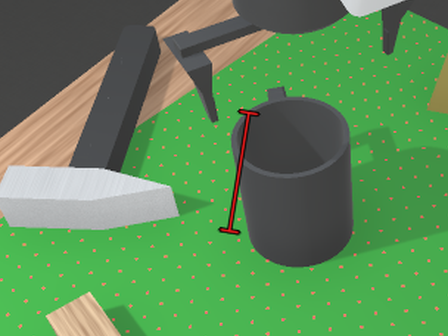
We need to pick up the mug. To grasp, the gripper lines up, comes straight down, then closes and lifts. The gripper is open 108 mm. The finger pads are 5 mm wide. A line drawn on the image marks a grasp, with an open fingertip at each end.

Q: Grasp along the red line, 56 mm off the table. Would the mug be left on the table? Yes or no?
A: Yes
